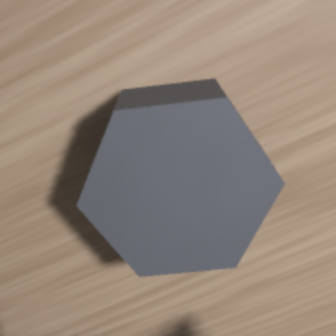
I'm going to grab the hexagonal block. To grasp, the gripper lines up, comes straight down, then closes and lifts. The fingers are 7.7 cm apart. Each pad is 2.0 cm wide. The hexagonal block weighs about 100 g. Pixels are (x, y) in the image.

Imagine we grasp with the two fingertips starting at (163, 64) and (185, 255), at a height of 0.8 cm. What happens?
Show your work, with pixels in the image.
Way in: clear.
The fingers overlap it by 2.7 cm from their tips.
Width at the pads: 6.0 cm
Once gripped, the pads press on it head-on.
Weight: about 100 g
Center of mass: (177, 176), 0.1 cm horizontally from the middle of where it's gripped
The pads can hold that.
Answer: It's held firmly, and lifts cleanly.
